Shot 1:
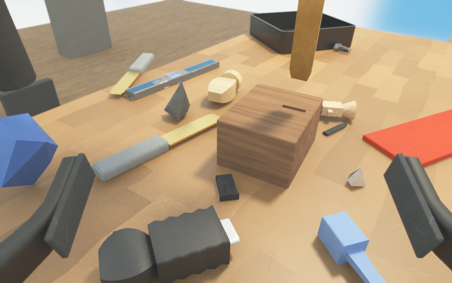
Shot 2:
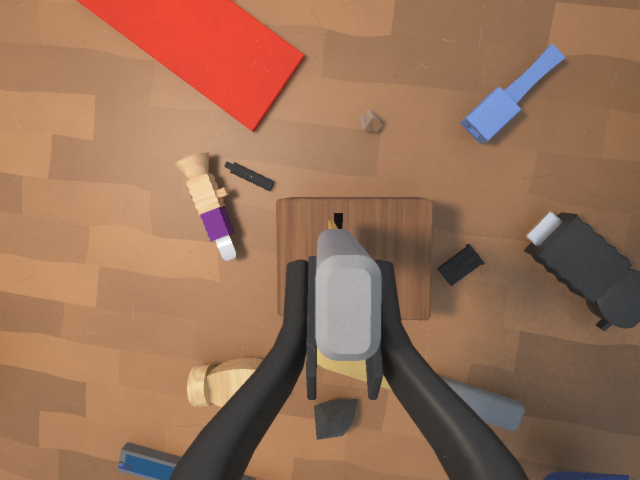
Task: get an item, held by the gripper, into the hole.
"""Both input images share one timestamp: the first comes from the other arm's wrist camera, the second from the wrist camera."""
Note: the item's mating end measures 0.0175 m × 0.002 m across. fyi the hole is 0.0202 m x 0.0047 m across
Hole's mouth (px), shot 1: (293, 108)
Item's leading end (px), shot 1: (298, 79)
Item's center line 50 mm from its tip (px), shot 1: (309, 15)
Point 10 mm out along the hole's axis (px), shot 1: (295, 97)
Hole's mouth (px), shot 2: (338, 231)
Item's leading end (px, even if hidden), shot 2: (330, 237)
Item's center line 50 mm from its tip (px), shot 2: (333, 250)
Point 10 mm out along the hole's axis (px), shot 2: (337, 233)
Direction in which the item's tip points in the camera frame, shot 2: [0.00, -0.10, 1.00]
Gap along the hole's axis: 25 mm
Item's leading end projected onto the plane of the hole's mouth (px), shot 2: (333, 232)
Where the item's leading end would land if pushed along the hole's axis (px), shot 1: (294, 107)
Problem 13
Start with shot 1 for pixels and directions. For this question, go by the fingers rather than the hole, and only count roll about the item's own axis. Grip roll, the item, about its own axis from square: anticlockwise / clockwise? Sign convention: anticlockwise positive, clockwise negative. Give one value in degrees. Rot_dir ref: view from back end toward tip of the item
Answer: 0
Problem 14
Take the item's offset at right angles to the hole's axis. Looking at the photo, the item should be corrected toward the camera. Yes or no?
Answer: Yes
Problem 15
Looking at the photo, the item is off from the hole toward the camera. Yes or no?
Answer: No
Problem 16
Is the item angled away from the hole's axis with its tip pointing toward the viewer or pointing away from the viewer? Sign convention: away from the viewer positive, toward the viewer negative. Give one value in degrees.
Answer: +6
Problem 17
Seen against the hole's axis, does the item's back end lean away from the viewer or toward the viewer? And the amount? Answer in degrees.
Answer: Toward, 6 deg
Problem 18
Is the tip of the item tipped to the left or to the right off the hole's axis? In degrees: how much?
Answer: 0 deg
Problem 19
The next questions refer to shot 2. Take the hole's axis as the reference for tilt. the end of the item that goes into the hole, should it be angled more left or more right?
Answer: right
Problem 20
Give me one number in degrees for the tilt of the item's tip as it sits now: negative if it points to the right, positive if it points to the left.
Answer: +6°
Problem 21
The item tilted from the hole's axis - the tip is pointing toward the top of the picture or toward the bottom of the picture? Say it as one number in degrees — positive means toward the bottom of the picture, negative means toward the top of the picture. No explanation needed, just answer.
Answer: +1
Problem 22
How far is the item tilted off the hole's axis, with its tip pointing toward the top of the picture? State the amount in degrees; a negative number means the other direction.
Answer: -1
